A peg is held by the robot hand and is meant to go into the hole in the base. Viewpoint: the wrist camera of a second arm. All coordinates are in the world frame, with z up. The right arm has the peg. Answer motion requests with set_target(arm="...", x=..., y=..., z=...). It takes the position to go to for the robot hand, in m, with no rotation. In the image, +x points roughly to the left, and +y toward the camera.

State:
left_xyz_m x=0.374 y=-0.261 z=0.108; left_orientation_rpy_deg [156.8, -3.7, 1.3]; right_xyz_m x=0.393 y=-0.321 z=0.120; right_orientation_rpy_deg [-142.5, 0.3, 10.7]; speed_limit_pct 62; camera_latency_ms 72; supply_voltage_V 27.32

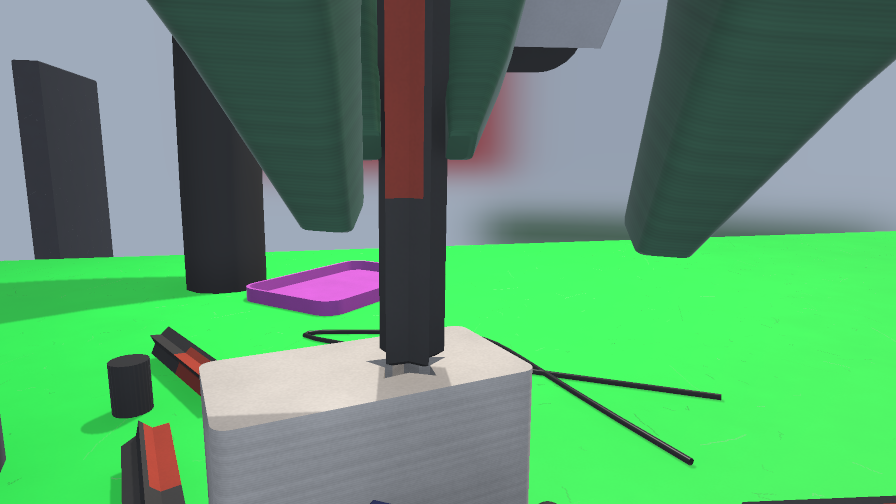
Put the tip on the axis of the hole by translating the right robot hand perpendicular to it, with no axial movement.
set_target(arm="right", x=0.394, y=-0.323, z=0.120)
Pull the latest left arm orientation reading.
[156.8, -3.7, 1.3]
